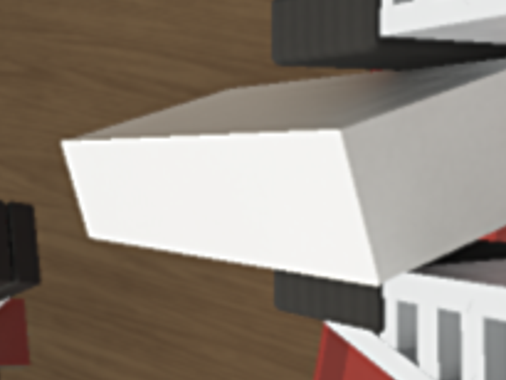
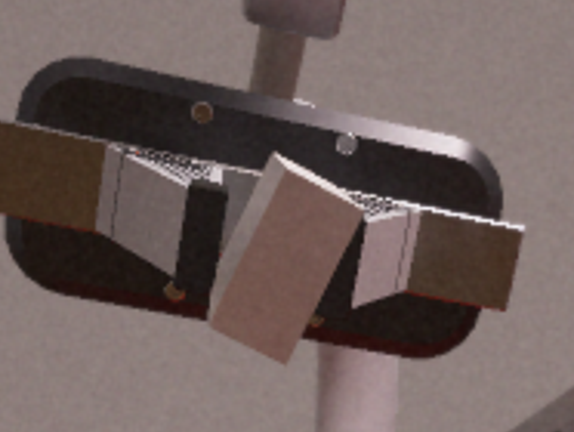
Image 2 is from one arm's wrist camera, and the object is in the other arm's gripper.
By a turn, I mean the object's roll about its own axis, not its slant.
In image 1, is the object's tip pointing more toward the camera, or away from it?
Away

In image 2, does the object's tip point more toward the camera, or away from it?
Toward

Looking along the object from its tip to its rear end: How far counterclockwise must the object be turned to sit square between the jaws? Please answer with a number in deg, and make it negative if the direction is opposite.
16.7
